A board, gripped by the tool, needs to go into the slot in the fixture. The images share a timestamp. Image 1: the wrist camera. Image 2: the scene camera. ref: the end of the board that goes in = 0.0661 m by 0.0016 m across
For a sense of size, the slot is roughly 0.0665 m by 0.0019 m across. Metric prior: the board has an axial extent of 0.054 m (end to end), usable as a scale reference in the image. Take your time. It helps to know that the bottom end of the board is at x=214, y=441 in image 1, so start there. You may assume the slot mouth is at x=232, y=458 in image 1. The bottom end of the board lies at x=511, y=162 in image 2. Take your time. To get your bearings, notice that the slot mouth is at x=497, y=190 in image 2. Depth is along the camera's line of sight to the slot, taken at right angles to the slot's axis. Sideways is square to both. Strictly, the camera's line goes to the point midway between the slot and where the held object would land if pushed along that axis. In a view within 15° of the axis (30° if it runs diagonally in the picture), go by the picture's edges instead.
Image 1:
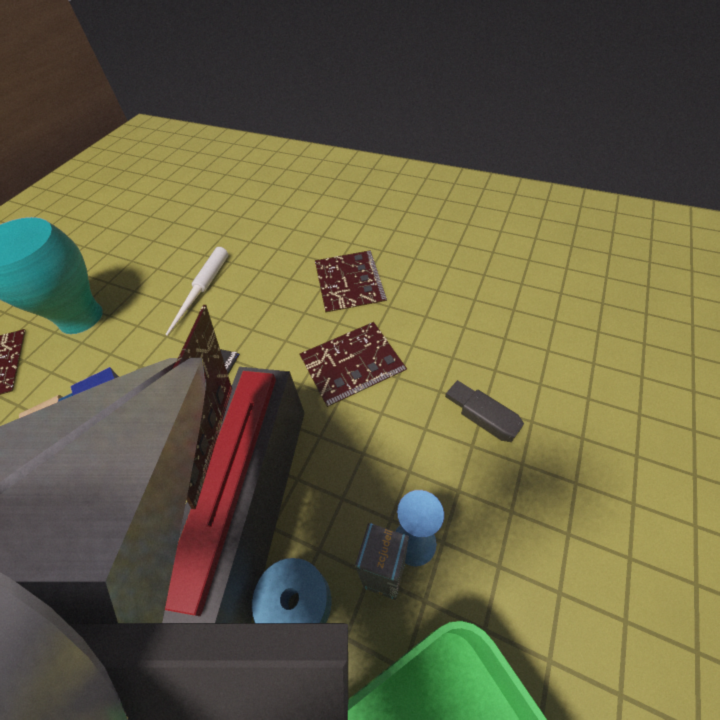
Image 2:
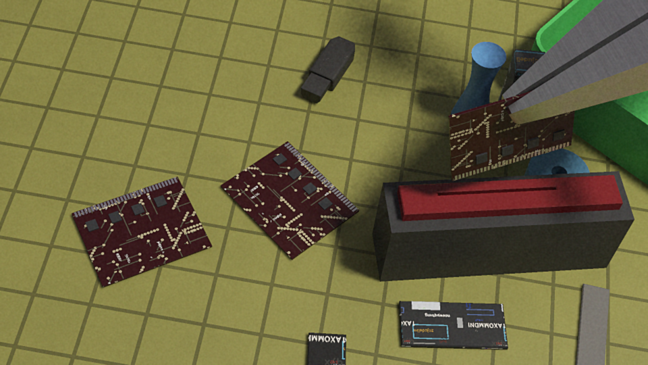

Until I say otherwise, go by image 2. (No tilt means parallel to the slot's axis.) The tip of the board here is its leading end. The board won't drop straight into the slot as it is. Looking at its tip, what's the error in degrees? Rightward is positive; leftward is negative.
+11°
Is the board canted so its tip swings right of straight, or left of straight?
Right
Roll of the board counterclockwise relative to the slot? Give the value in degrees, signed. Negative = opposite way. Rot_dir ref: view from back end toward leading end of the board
9
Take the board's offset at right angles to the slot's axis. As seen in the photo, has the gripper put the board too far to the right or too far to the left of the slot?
It has put it too far to the right.
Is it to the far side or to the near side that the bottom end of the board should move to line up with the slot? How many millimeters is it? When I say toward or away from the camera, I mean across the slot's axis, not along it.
near side, 1.5 mm
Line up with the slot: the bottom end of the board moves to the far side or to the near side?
near side
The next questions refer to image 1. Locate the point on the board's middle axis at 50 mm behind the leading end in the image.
x=182, y=363
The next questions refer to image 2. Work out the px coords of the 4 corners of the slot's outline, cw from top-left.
x=439, y=192, x=554, y=186, x=554, y=189, x=440, y=194
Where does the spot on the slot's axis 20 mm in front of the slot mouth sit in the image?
x=505, y=169
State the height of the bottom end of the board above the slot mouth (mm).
25.4 mm
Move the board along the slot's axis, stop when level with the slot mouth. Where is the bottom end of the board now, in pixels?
x=501, y=189
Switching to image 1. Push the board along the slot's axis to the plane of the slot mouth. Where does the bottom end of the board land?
x=232, y=462
